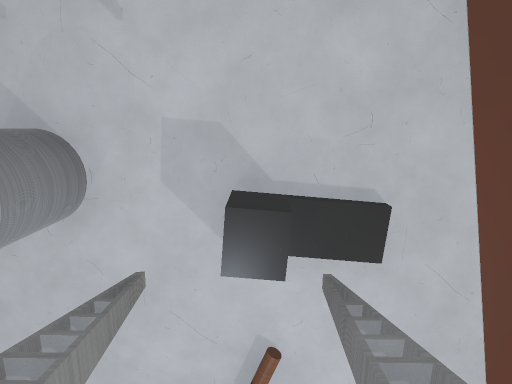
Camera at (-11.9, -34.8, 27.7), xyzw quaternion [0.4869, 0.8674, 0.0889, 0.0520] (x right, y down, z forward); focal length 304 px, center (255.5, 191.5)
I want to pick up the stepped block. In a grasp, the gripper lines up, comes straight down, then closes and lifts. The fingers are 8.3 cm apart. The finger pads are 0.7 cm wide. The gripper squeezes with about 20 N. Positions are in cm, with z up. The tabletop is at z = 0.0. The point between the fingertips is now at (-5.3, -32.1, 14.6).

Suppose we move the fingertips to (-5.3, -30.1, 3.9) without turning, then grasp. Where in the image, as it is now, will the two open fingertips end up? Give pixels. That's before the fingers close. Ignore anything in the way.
(214, 228) and (315, 229)

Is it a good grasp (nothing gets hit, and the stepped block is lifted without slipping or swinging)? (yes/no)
yes

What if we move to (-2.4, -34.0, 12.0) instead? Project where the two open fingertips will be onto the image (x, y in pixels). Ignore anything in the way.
(107, 282) and (255, 284)

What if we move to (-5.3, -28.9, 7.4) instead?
(222, 252) and (339, 253)

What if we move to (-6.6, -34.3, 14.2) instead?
(118, 231) and (297, 234)

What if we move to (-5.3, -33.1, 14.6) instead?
(126, 269) and (305, 271)
